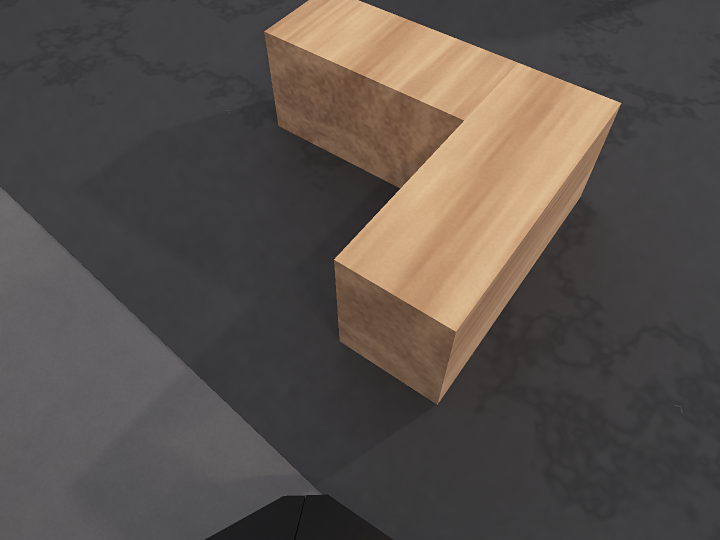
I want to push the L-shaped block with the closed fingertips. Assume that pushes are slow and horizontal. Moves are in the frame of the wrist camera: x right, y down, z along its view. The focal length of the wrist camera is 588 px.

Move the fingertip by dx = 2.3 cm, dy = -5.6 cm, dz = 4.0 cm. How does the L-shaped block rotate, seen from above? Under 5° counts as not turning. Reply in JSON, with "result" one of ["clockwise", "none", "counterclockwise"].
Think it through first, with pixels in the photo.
The push goes from (307, 531) to (408, 242).
In the photo, it goes mostly up.
The center of mass is at (434, 161). Projected to the push's height, it's at (431, 178).
The push's line passes through the center of mass.
Pushing up, through the center of mass, slides it with almost no turn.
Answer: {"result": "none"}

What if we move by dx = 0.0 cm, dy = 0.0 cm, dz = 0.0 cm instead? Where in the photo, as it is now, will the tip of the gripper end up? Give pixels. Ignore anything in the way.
(306, 531)
